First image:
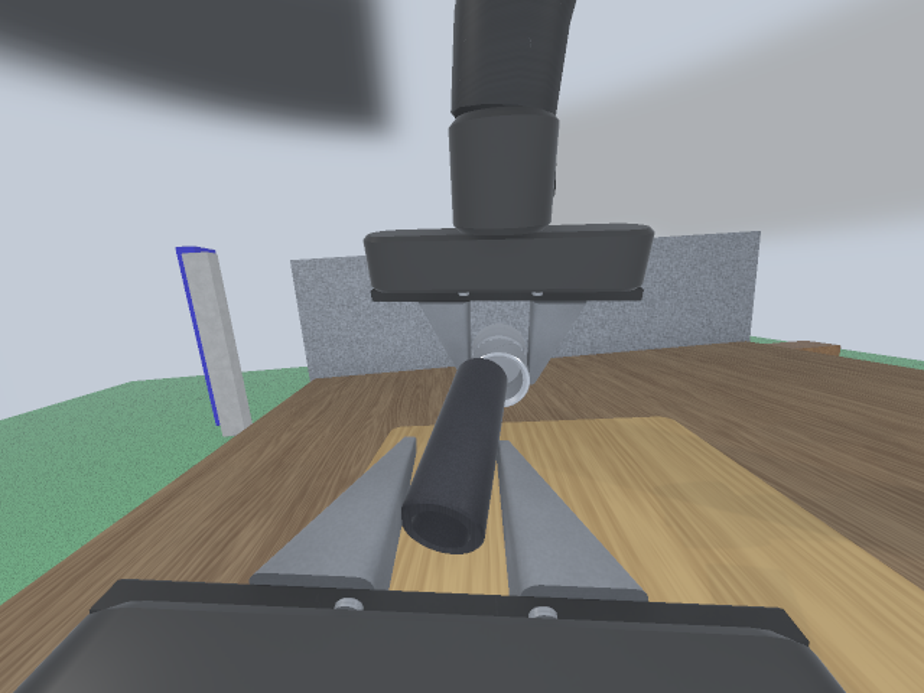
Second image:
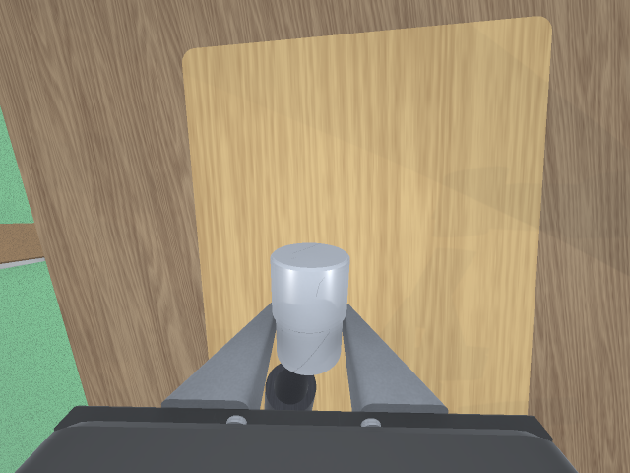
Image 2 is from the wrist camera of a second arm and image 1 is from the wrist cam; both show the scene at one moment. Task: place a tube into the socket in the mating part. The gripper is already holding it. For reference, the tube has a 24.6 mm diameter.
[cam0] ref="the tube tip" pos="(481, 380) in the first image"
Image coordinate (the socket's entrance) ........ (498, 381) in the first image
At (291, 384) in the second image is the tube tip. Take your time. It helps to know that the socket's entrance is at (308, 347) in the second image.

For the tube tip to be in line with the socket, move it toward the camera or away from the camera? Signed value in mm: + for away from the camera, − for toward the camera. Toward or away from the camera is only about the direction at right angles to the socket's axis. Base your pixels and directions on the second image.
6.9

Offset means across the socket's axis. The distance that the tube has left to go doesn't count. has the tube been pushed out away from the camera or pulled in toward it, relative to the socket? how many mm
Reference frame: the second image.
pulled in toward the camera, 6.9 mm

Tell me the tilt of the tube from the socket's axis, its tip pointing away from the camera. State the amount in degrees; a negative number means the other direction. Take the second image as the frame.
-10

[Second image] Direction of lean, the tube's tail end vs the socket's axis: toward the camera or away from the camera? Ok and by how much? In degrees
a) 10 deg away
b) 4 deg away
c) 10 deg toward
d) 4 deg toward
a

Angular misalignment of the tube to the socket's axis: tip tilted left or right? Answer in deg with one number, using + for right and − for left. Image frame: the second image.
5

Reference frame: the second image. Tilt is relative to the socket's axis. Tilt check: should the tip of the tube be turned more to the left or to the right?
left
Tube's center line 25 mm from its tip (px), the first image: (471, 416)
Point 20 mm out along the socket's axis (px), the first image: (498, 400)
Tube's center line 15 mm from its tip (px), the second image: (288, 402)
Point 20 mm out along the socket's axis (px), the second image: (308, 379)
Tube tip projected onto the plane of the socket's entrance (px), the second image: (290, 359)
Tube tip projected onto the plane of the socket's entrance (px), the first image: (482, 367)

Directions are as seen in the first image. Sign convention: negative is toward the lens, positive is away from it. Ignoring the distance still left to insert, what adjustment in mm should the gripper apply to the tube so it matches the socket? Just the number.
7.1

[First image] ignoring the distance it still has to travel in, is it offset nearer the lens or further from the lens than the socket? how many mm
nearer the lens, 7.1 mm
